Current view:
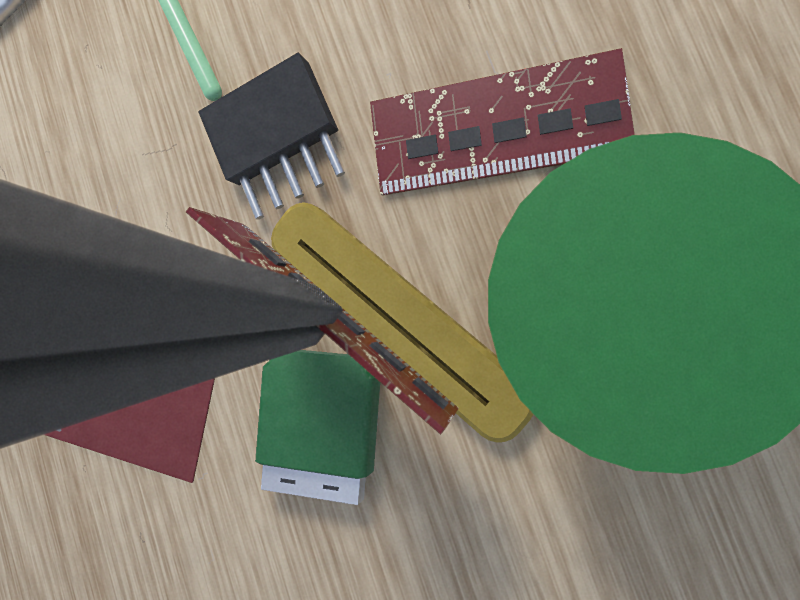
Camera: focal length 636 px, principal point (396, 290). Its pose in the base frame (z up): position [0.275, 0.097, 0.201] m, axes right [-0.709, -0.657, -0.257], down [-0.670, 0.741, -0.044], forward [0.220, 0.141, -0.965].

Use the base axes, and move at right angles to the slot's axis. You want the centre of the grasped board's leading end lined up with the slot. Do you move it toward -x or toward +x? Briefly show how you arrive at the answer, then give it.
Move toward the bottom of the picture ≈ 1.0 mm, along [-0.67, 0.74, 0.00]
Move further from the camera ≈ -5.0 mm, along [0.74, 0.67, 0.00]
x: 1.0 × -0.67 + -5.0 × 0.74 = -4.4 mm
Final answer: -x

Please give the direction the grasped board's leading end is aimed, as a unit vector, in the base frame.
[0.06, 0.03, -1.00]

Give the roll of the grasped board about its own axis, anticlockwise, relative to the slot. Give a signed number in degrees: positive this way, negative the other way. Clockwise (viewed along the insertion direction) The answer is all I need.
0

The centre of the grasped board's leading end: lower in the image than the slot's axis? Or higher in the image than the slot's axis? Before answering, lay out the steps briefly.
Leading end at (346, 314), slot at (388, 318)
Gap along the axis ≈ 26.3 mm
Pushed straight in, it lands at (373, 315)
Its miss has a component of 3.0 px toward the top of the picture
Scale that way ≈ 3.16 px/mm
Offset = 3.0 / 3.16 = 0.9 mm
Final answer: Higher

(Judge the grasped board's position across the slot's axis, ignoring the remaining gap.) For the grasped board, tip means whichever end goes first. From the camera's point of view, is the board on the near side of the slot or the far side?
The far side.

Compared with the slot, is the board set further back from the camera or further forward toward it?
Further back

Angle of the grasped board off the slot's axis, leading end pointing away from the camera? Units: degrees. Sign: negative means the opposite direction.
4

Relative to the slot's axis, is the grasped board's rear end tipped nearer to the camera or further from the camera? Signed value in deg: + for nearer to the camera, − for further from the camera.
4

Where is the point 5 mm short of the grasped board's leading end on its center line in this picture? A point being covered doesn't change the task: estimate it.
(341, 315)

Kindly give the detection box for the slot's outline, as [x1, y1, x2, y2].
[300, 241, 485, 403]

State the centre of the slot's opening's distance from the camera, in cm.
20.1 cm

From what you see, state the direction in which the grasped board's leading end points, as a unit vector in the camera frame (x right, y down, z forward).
[0.19, 0.03, 0.98]

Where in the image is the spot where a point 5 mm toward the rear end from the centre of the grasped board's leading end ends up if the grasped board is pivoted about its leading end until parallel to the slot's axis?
(340, 314)
